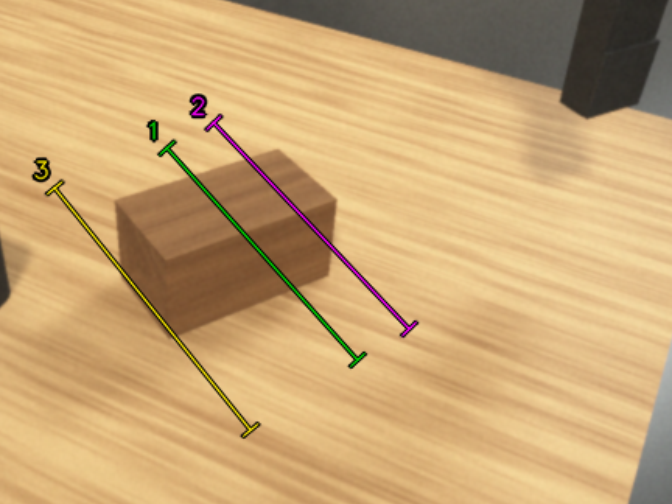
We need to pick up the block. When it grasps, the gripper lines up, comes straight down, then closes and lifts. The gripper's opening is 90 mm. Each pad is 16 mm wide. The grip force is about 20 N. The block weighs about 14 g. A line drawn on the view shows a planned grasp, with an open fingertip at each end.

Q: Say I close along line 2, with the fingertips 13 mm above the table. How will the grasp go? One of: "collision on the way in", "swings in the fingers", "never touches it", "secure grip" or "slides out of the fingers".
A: secure grip
